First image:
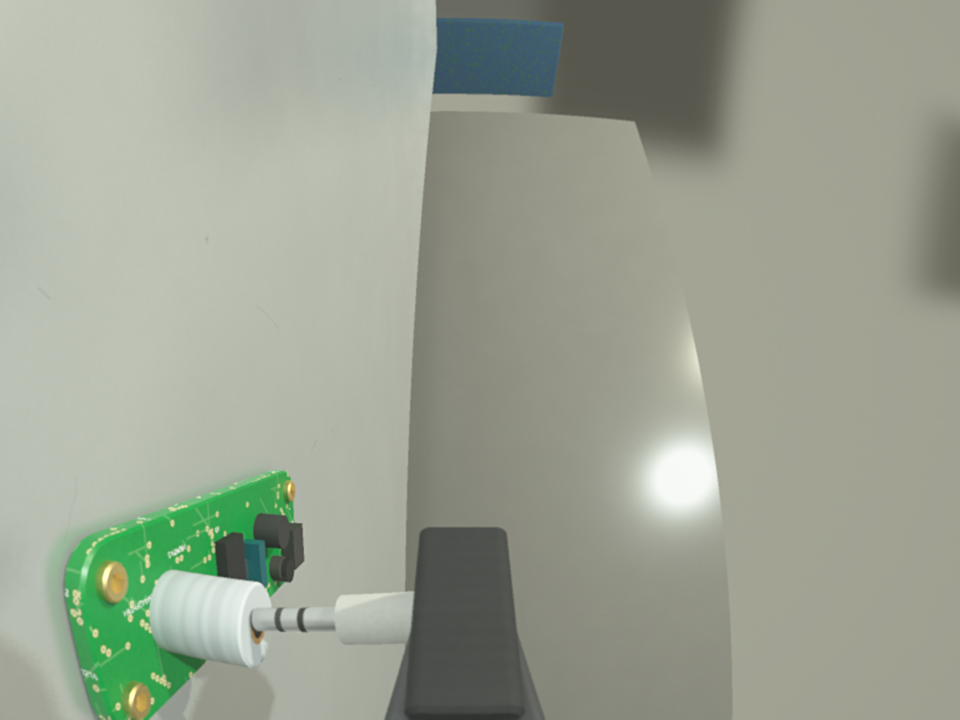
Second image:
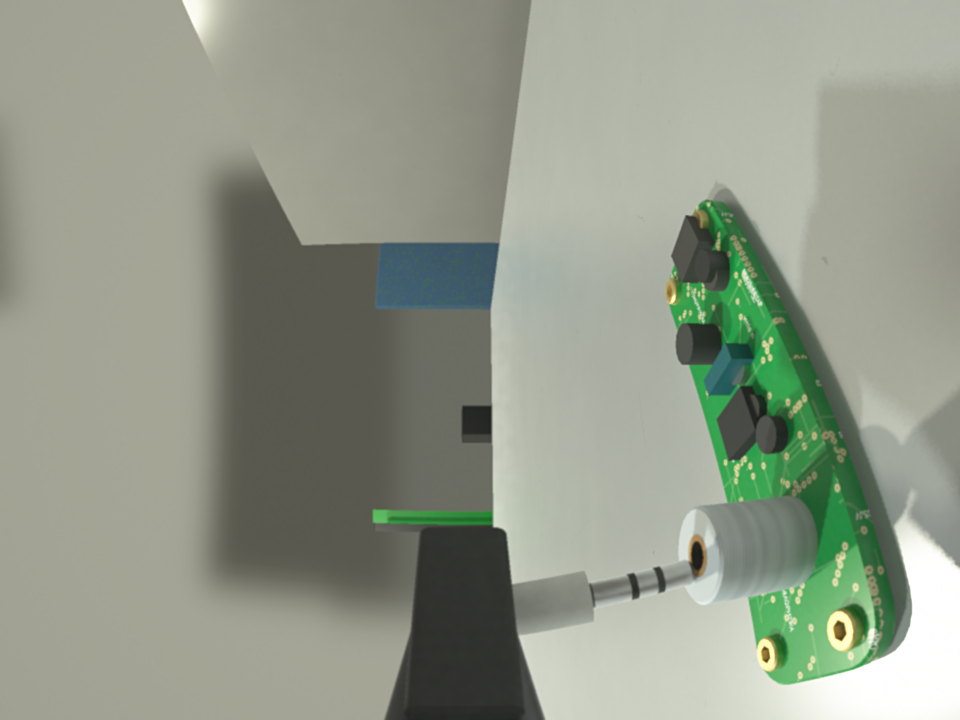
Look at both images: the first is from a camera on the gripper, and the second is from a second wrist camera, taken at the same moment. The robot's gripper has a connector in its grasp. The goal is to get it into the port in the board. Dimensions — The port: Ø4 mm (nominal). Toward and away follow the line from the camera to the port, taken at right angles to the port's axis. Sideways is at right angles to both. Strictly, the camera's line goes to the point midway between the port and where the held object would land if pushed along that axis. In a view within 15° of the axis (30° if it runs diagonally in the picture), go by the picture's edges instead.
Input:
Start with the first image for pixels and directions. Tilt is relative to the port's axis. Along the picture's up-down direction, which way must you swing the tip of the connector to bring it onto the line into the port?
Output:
Upward
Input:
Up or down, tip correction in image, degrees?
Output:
Up 5°
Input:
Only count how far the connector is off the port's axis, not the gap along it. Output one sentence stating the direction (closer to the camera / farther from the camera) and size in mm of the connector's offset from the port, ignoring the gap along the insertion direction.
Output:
The connector is 2.2 mm closer to the camera.
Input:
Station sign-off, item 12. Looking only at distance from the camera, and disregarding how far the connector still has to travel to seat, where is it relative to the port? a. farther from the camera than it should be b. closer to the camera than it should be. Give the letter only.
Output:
b
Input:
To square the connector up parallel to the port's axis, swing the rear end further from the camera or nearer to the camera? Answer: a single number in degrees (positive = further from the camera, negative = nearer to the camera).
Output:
9
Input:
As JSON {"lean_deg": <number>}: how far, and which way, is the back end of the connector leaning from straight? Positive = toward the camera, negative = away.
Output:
{"lean_deg": 9}
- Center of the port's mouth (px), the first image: [257, 625]
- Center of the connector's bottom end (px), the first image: [255, 618]
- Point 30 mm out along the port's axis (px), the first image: [464, 639]
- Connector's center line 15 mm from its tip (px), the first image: [351, 619]
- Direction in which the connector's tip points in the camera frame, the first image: [-0.99, 0.15, 0.06]
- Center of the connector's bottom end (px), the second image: [691, 571]
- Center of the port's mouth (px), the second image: [697, 555]
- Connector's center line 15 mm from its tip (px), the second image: [580, 597]
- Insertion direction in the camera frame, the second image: [1.00, 0.00, 0.04]
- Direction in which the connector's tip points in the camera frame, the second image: [0.98, -0.17, -0.02]
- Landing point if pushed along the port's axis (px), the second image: [693, 570]
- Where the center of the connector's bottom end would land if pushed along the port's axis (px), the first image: [252, 618]
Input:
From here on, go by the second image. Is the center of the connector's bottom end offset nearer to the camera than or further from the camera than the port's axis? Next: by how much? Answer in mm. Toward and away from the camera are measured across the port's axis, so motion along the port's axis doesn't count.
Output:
1.4 mm further
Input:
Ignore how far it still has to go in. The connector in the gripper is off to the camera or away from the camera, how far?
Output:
Away from the camera, 1.4 mm.
